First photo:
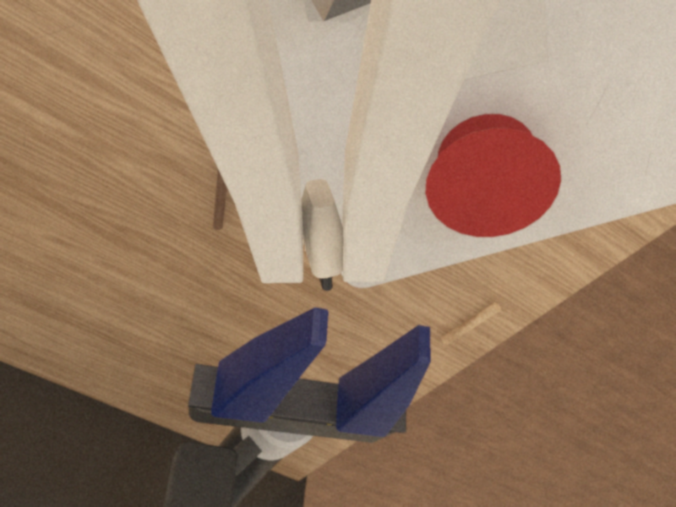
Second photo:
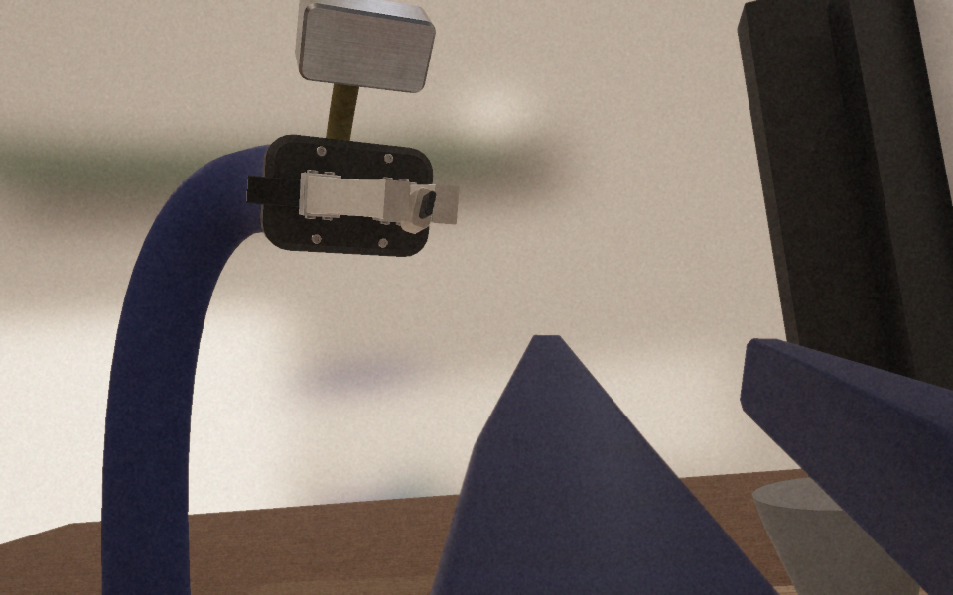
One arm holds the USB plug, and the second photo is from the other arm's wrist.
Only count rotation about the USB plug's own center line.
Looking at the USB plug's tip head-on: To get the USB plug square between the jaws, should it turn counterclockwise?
Yes
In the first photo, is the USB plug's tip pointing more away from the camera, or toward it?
Away
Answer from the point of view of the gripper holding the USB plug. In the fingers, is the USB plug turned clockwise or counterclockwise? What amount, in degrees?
13 deg counterclockwise
